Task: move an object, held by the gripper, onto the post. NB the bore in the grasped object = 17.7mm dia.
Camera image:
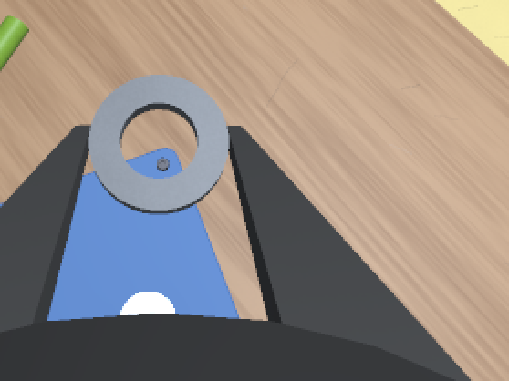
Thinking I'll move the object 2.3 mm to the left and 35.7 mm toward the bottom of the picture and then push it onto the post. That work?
Not yet. Tilt the object's back end 4° toward the top of the picture, pivoting on its leading end. Then make that move, and guide it straight on.
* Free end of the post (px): [148, 321]
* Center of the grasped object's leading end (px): [158, 145]
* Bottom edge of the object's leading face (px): [158, 214]
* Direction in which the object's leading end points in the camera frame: [-0.02, 0.42, 0.91]
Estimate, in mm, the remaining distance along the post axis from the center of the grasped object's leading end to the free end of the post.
Hard to tell when looking along the axis: about 7 to 27 mm. A side view would help.
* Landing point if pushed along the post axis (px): [159, 172]
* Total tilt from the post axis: 4°
